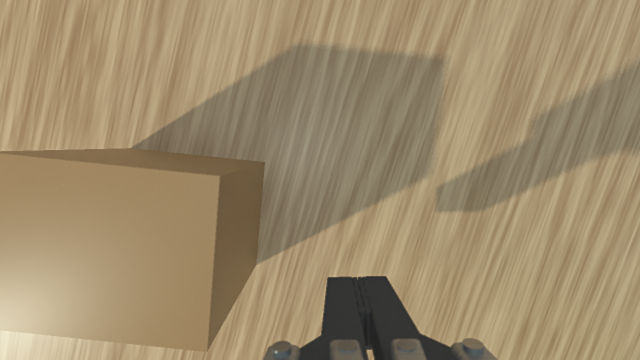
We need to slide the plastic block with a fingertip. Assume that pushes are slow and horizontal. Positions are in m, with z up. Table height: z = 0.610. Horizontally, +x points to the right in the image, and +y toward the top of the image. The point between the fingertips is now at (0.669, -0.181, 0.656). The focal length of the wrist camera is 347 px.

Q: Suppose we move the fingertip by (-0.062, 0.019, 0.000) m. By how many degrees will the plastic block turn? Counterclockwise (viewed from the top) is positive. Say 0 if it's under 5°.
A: 0
